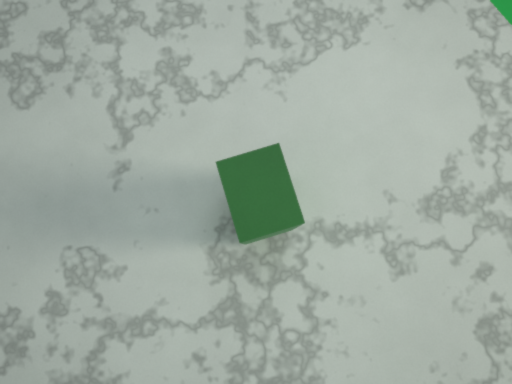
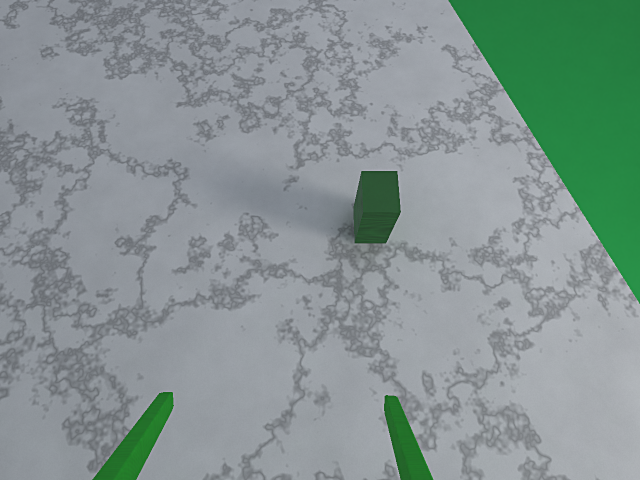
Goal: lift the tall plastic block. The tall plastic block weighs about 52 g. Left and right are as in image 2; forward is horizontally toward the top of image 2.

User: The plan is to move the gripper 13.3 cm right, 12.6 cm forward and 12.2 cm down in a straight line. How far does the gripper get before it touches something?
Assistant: All the way
